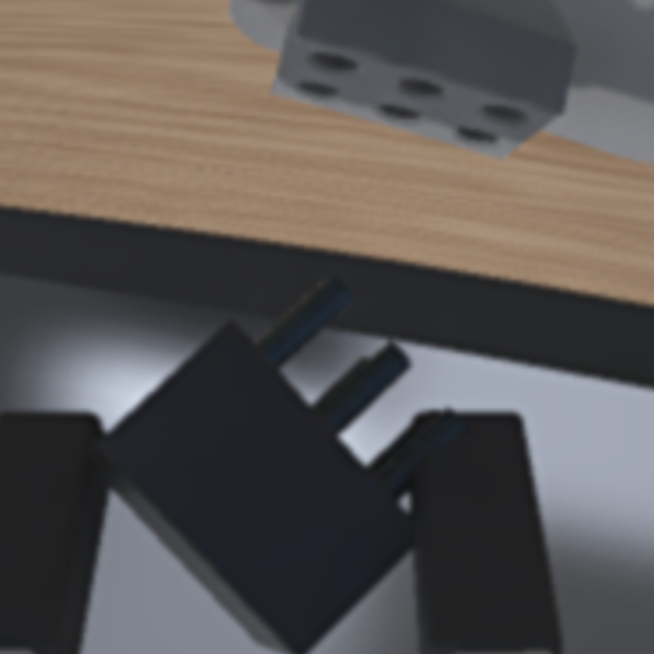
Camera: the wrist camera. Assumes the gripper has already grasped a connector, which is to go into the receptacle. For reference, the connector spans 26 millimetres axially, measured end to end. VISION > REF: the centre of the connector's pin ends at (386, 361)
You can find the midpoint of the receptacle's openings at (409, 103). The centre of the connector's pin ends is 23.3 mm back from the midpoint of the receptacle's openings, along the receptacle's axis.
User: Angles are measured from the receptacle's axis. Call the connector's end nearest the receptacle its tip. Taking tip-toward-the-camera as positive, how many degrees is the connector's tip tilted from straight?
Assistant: -14.8 degrees
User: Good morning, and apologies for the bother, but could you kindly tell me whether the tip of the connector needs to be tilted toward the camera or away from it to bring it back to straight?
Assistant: Toward
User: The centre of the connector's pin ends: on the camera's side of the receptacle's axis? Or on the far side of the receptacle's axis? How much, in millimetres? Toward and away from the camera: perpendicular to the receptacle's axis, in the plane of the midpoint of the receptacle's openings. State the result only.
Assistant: 6.7 mm to the far side
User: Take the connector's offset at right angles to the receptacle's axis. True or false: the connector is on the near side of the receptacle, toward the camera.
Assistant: False
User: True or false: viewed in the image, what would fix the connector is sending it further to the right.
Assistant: False
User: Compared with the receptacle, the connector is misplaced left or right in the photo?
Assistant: Right
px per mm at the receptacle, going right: 10.8
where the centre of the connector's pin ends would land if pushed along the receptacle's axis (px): (437, 133)
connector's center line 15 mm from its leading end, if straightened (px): (350, 516)
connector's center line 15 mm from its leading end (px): (273, 468)
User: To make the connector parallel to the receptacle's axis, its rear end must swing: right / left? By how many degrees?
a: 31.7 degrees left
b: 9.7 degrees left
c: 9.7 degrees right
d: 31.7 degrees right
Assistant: d
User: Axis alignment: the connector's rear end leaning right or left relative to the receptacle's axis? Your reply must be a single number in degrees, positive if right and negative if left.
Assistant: -31.7
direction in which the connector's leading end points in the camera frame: [0.70, -0.67, 0.24]
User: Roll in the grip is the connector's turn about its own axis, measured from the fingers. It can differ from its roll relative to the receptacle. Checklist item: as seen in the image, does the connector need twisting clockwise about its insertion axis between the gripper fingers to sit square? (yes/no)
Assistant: No
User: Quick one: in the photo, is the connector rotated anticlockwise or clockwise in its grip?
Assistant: It's rotated clockwise in its grip.
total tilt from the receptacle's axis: 34.7 degrees
